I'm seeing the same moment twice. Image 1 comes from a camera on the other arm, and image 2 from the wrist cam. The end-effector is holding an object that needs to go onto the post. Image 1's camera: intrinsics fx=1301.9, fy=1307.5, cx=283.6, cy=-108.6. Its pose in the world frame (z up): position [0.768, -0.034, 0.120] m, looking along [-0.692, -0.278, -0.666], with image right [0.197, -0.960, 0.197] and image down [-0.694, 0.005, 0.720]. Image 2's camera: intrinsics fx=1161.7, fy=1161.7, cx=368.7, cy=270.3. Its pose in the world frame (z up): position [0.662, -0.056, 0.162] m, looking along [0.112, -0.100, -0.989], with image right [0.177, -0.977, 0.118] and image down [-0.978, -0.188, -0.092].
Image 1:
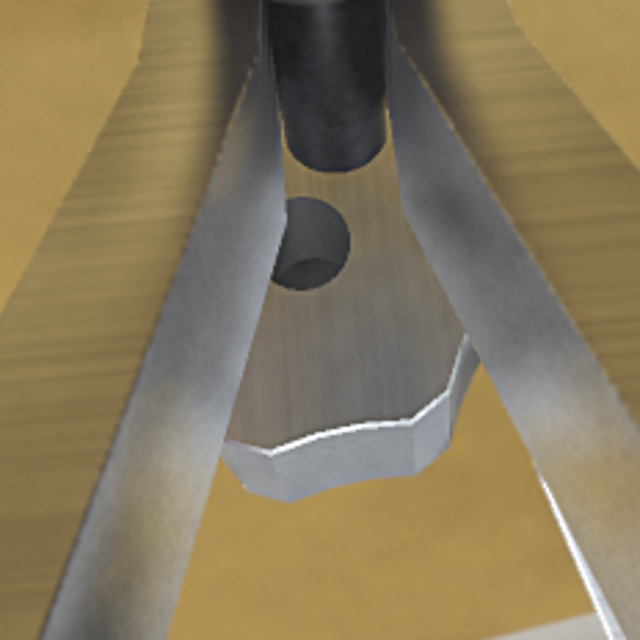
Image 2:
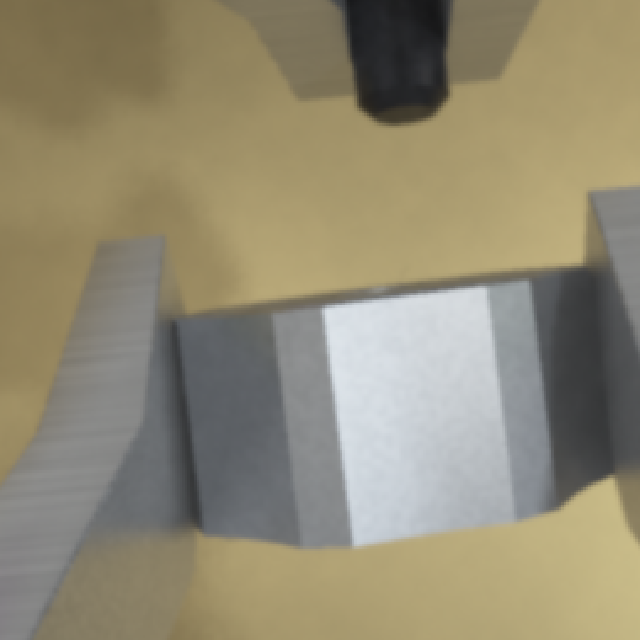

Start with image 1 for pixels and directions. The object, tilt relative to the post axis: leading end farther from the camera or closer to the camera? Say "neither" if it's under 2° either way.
closer
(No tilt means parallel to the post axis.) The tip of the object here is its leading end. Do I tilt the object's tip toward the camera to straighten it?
No.
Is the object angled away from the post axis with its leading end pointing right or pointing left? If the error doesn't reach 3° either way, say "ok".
ok
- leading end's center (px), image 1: [302, 242]
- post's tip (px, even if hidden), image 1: [336, 139]
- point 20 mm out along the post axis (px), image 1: [350, 275]
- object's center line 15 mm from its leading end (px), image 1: [315, 304]
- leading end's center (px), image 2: [378, 290]
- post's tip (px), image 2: [405, 115]
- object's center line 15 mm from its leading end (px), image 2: [401, 472]
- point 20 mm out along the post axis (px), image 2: [432, 354]
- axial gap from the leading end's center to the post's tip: 14.3 mm
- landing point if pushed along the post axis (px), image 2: [360, 121]
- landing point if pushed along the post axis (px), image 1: [287, 142]
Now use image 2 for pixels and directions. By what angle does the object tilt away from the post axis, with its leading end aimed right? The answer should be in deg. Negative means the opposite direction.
-1
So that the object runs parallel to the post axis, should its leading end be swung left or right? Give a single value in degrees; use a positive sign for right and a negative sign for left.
+1
